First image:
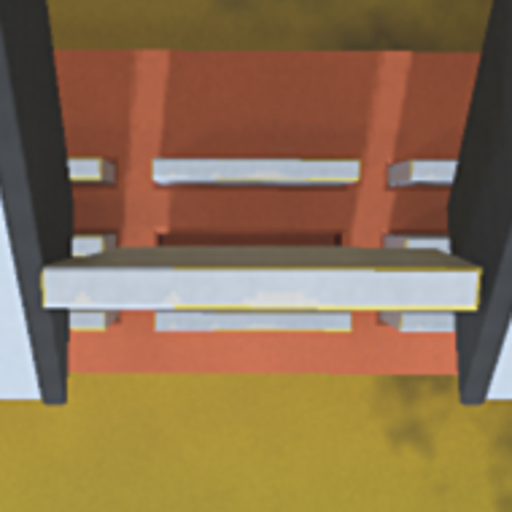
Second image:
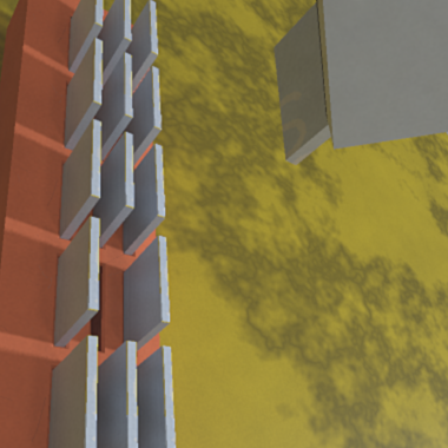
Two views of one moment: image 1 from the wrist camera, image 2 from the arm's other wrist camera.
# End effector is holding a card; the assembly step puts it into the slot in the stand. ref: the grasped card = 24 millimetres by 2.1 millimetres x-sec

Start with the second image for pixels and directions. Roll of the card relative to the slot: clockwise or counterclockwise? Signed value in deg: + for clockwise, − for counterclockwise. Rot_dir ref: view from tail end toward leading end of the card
-0.3

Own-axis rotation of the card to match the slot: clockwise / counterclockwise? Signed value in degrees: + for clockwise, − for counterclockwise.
0.3

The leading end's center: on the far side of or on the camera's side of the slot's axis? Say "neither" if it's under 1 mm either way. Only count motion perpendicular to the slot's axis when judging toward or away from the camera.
neither

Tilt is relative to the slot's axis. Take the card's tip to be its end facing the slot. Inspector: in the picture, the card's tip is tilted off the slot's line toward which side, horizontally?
Left

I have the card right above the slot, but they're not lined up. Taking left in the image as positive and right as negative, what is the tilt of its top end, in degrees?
-3.0°

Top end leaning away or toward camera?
toward

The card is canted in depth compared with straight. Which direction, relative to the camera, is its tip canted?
Away from the camera

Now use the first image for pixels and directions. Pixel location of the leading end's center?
[276, 262]

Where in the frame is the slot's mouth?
[250, 243]

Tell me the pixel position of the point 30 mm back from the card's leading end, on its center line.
[259, 286]

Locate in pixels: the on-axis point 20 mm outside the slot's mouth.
[254, 247]

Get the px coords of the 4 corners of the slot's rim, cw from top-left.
[157, 232], [343, 233], [342, 255], [158, 254]

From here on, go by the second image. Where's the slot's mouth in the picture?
[97, 305]

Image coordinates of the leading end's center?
[283, 104]

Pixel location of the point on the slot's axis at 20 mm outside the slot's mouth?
[132, 268]

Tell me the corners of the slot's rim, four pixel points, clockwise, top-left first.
[93, 262], [103, 265], [102, 350], [91, 349]

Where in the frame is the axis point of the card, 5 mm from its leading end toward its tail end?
[302, 86]

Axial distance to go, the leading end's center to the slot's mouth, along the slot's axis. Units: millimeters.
78.4 mm

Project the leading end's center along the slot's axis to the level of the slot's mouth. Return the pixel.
[97, 305]

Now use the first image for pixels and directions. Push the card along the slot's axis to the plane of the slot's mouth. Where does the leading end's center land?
[250, 243]
